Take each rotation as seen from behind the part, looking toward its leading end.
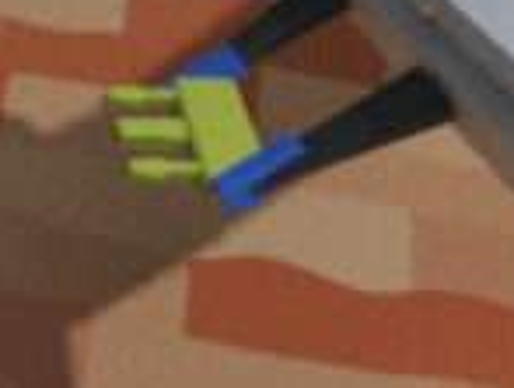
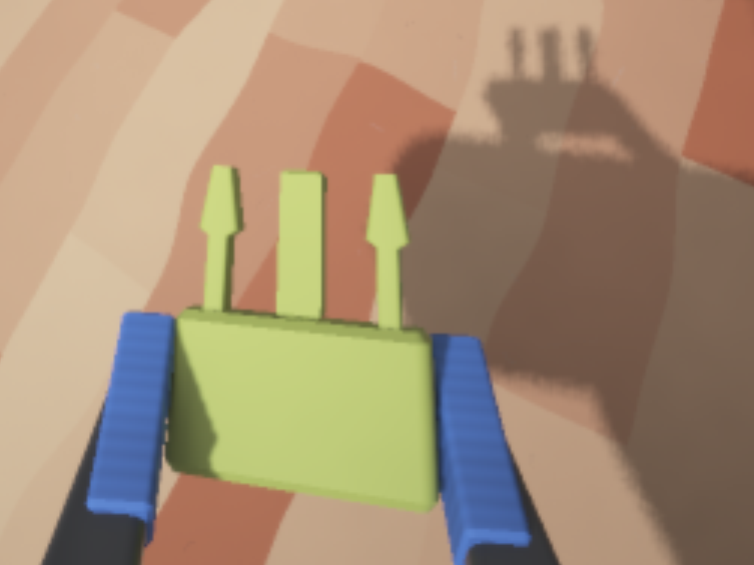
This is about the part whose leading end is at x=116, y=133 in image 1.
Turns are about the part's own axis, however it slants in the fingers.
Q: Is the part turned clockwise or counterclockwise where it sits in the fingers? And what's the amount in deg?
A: counterclockwise, 15°
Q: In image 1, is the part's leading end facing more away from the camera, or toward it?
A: toward
